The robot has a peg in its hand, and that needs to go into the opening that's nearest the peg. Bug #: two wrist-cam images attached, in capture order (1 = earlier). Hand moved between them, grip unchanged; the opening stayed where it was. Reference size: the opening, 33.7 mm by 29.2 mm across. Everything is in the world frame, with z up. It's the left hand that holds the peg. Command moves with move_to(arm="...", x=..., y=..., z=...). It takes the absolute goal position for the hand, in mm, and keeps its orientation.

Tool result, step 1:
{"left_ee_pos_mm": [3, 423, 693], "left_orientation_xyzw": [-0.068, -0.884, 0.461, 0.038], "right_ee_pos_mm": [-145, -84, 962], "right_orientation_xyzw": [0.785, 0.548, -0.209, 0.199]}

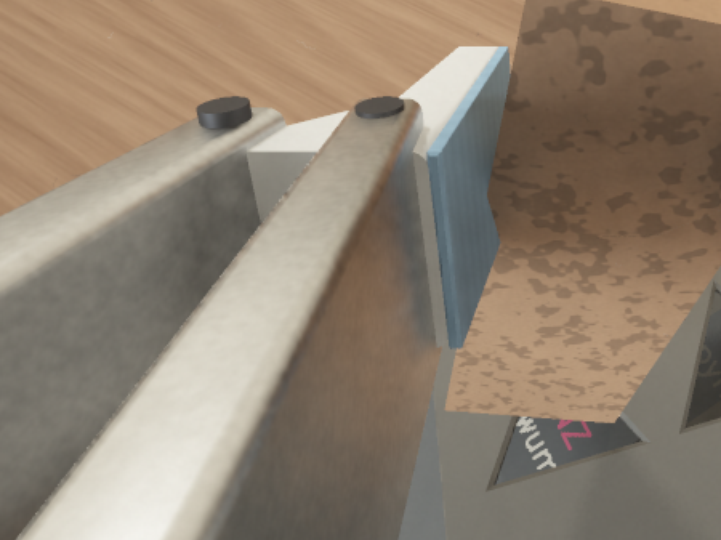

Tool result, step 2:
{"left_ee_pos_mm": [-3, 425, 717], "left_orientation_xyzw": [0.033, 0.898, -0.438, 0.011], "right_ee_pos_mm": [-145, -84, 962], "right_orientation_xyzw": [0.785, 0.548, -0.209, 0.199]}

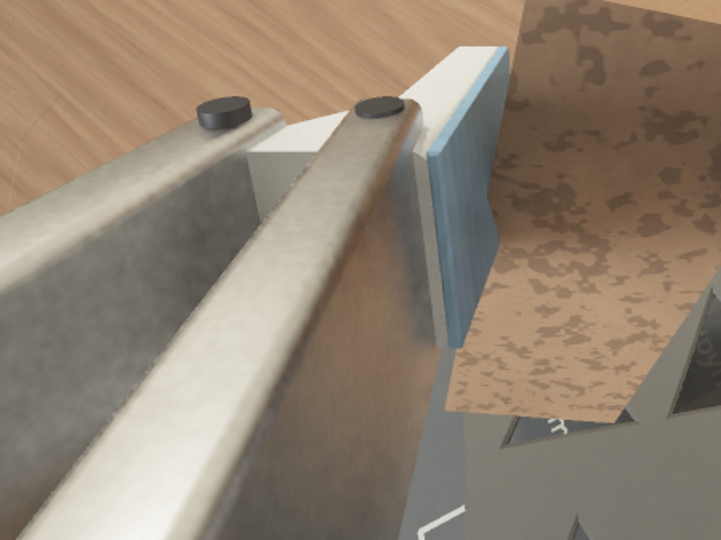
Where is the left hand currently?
[-3, 425, 717]
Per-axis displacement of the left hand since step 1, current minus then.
[-6, 2, 24]
